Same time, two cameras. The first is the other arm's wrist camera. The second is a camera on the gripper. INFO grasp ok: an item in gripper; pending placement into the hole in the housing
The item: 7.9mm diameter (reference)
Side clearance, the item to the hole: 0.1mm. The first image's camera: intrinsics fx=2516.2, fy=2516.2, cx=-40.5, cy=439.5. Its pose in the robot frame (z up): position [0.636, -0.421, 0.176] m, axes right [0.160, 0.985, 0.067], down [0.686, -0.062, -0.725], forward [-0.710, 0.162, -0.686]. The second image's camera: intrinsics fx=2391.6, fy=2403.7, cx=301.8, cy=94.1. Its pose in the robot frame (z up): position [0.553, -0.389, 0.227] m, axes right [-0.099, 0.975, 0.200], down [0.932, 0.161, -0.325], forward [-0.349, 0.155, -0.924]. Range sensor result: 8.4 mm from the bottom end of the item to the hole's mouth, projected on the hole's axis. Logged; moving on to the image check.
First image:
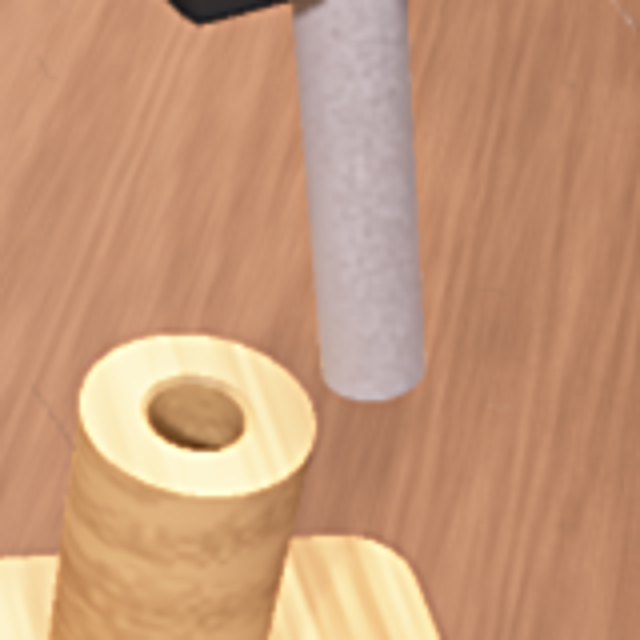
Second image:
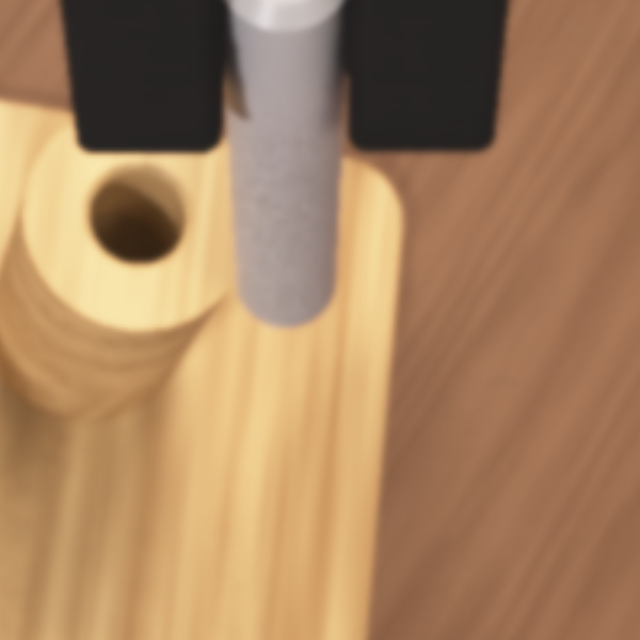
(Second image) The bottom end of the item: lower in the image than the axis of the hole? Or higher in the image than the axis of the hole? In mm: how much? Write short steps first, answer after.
Tip at (286, 286), hole at (138, 215)
Gap along the axis ≈ 8.4 mm
Pushed straight in, it lands at (266, 312)
Its miss has a component of 89.5 px down in the image
Scale that way ≈ 11.92 px/mm
Offset = 89.5 / 11.92 = 7.5 mm
Final answer: Lower, 7.5 mm

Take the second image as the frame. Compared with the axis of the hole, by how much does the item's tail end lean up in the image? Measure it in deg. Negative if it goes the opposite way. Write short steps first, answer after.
Tip at (286, 286)
30 mm back along its center line: (285, 116)
If it were straight, that would be at (373, 172)
The difference has a component of 54.2 px up in the image
At about 14.31 px/mm, that's 54.2 / 14.31 = 3.8 mm
Its tail end leans asin(3.8 / 30) = 7° that way, so its tip points down in the image
Final answer: 7

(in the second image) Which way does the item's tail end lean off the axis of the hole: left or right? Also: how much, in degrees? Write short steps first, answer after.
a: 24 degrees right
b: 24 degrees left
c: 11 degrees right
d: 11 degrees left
Tip at (286, 286)
30 mm back along its center line: (285, 116)
If it were straight, that would be at (373, 172)
The difference has a component of 85.8 px left
At about 14.68 px/mm, that's 85.8 / 14.68 = 5.8 mm
Its tail end leans asin(5.8 / 30) = 11° that way, so its tip points right
Final answer: d
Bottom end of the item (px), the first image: (374, 379)
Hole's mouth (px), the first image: (197, 412)
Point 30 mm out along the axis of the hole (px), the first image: (252, 107)
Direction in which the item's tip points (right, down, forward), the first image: [0.16, 0.76, 0.63]
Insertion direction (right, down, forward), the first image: [-0.07, 0.72, 0.69]
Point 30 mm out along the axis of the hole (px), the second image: (197, 96)
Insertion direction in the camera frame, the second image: [-0.20, 0.32, 0.92]
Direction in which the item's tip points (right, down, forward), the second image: [0.00, 0.45, 0.89]
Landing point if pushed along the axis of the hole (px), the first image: (354, 459)
